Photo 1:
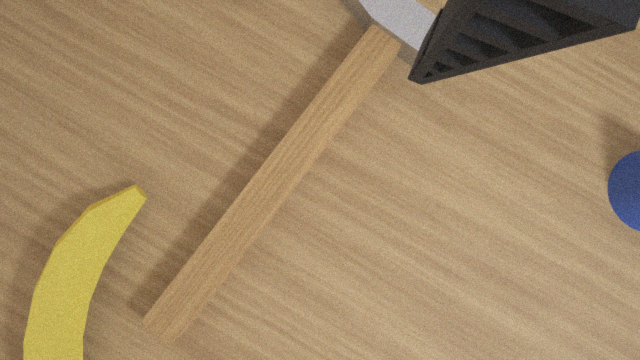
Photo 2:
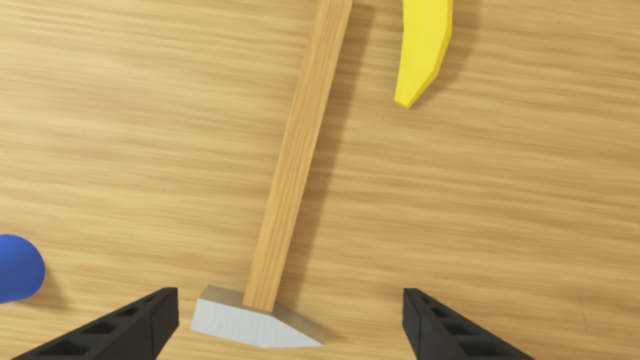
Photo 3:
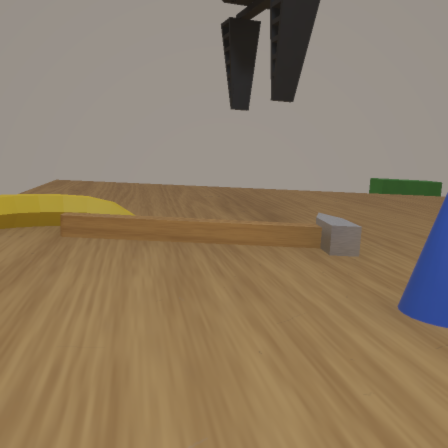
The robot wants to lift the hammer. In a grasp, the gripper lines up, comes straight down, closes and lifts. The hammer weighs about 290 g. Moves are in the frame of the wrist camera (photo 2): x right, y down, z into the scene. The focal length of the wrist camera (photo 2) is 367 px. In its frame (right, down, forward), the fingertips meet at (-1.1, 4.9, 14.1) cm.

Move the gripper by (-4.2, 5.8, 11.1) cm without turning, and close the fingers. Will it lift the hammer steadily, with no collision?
No

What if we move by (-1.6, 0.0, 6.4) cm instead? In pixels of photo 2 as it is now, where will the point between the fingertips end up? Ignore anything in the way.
(272, 267)

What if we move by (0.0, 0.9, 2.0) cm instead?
(294, 311)

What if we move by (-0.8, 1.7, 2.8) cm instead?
(279, 321)

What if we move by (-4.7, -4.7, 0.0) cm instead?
(169, 184)
